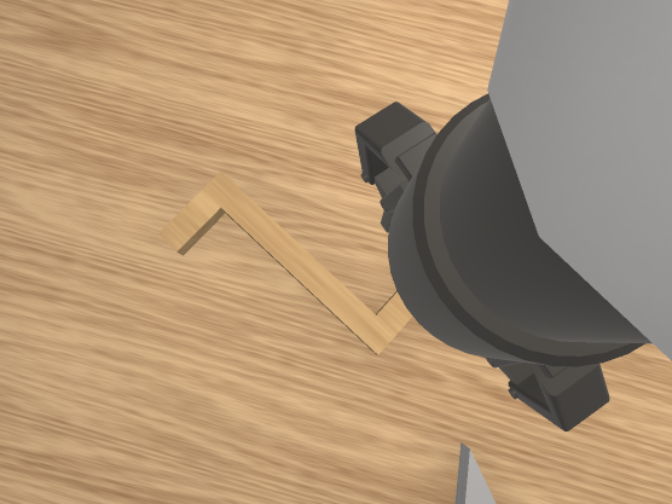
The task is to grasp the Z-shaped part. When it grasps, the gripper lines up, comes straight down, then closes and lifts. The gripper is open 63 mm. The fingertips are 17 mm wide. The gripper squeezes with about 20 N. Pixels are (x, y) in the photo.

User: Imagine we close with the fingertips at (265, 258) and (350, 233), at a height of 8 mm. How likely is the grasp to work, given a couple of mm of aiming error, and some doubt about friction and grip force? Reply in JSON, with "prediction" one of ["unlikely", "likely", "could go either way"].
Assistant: {"prediction": "could go either way"}
